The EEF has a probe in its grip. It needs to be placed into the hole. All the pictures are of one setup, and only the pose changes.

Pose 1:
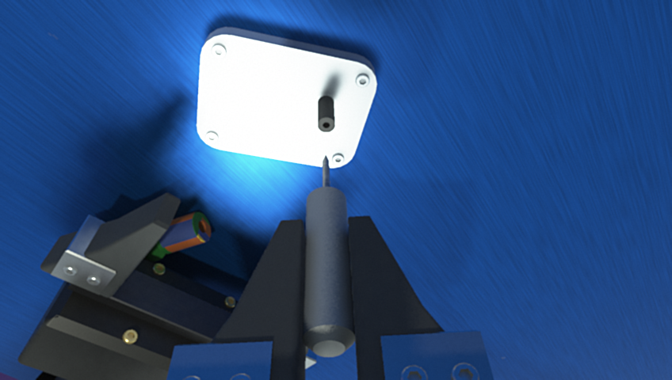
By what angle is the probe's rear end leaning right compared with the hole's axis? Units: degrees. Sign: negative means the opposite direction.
0

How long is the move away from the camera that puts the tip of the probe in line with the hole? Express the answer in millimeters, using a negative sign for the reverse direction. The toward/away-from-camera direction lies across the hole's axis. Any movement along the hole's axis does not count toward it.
1

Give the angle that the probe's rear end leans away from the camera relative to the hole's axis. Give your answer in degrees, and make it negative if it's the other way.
0

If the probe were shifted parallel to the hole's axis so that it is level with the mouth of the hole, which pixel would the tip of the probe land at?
(325, 122)

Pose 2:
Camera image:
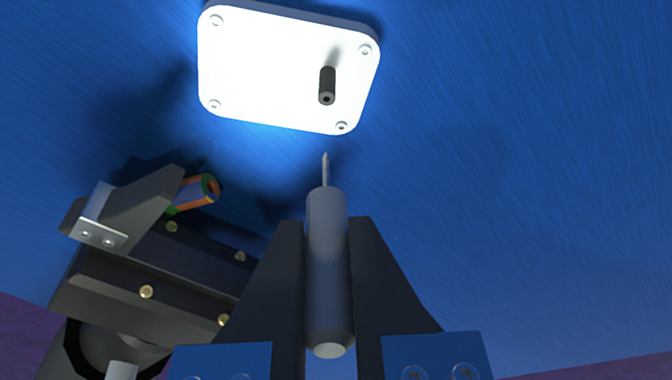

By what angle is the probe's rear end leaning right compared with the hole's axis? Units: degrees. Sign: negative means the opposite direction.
2

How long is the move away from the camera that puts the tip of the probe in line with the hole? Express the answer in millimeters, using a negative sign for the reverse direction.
-2

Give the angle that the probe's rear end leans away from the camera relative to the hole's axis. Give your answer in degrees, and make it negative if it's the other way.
-8

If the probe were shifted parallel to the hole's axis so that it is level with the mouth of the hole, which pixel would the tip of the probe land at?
(327, 104)

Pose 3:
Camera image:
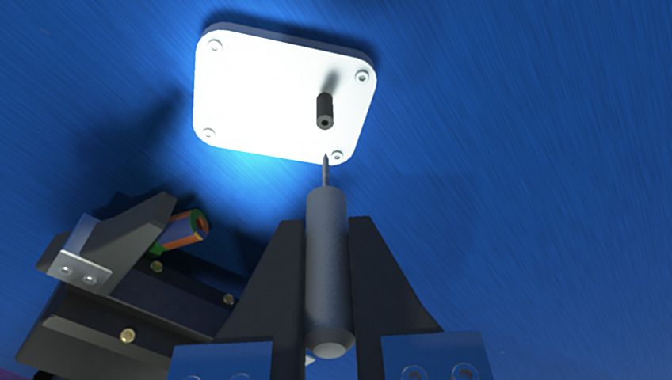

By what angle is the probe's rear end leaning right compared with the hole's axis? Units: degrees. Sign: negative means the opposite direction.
0

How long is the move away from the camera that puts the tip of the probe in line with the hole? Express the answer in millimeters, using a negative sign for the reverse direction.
0

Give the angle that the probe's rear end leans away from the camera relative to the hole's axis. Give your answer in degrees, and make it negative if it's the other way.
0

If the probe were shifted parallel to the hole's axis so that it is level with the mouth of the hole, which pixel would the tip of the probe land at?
(324, 123)

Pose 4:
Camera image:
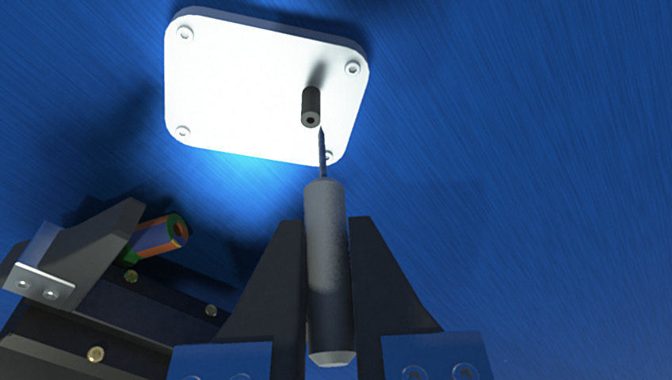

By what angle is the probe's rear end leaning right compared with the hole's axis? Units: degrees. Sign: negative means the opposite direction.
2

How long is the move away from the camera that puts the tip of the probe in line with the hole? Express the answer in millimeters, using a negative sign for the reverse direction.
1

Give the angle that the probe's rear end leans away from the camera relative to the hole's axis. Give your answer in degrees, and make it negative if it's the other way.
19

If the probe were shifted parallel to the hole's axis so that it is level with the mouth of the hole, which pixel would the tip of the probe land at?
(320, 116)

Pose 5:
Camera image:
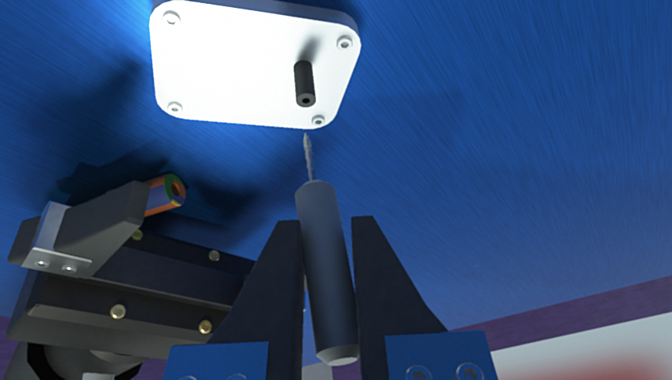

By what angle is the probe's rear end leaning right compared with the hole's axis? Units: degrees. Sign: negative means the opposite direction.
3

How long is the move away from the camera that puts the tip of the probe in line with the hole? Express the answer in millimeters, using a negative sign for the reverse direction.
-2

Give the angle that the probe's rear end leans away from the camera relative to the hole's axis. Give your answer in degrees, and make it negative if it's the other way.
0

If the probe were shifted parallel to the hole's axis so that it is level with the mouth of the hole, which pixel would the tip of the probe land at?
(303, 106)

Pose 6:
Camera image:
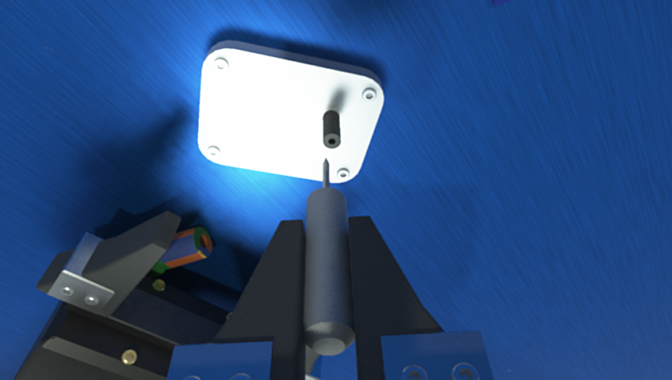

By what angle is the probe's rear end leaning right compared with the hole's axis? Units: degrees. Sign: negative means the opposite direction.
0

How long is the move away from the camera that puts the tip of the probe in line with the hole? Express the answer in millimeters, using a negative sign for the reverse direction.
1

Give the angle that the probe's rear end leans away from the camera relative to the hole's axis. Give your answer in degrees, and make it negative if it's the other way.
-2

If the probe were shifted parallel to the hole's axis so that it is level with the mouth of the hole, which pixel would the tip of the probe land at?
(325, 138)

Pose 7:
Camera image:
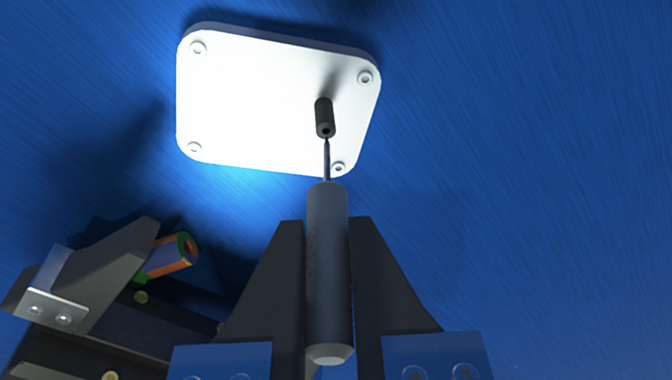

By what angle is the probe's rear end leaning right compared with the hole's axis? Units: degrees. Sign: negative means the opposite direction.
-4

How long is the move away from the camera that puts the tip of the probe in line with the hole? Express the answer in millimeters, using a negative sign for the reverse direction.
-2

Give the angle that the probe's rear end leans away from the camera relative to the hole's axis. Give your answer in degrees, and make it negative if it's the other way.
12

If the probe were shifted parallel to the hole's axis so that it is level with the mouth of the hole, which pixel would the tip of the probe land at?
(326, 136)

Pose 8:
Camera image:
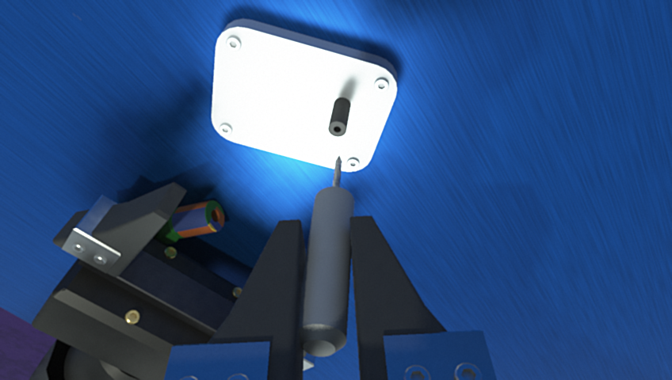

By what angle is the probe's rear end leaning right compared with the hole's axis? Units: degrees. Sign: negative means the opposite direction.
3

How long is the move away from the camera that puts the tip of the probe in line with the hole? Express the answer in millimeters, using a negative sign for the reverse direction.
-1

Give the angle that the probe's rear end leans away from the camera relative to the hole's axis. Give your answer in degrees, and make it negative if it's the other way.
-2

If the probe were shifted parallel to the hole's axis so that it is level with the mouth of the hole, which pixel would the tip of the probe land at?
(343, 134)
